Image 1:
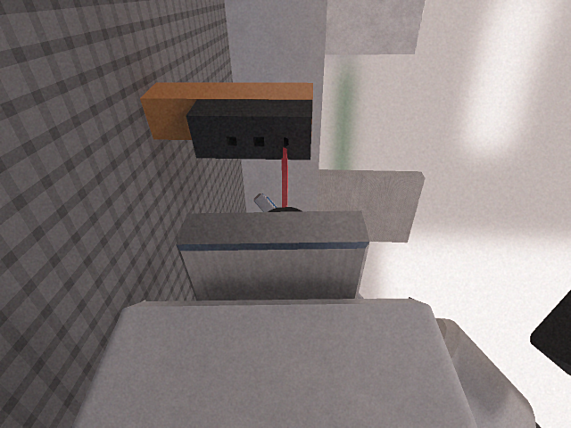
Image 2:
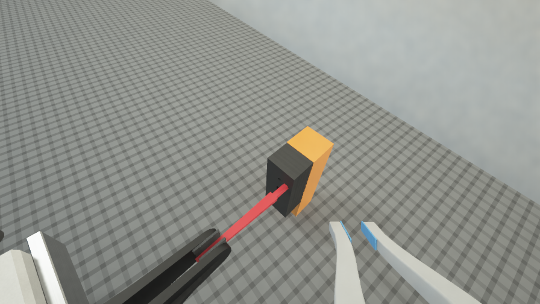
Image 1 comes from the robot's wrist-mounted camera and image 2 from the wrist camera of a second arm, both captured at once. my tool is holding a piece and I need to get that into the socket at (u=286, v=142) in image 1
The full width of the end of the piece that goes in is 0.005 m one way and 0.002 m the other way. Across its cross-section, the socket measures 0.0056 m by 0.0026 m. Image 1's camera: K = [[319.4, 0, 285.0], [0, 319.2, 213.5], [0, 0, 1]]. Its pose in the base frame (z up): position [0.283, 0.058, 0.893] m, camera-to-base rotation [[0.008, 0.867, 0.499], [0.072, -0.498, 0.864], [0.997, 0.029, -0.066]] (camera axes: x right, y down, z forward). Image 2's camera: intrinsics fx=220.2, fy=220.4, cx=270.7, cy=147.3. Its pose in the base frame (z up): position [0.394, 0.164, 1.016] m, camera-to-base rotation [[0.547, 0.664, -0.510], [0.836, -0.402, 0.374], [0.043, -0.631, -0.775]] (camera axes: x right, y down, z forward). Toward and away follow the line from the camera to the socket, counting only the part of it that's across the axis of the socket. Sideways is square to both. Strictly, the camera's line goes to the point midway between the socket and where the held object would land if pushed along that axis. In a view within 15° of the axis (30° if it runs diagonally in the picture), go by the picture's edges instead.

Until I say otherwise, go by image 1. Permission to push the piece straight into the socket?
Not yet. Swing the piece's rear end 3.9° left, pivoting on its tip. Roll it 2.1° clockwise, as seen from its rear end. Move the piece 5 mm to the near side. Then slide it straight in.
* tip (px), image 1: [284, 151]
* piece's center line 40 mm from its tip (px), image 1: [284, 199]
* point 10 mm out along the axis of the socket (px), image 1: [284, 152]
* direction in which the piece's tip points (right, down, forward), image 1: [0.00, -0.67, 0.75]
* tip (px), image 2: [285, 185]
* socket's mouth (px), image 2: [280, 180]
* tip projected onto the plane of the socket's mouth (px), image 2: [286, 185]
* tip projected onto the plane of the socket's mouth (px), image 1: [285, 151]
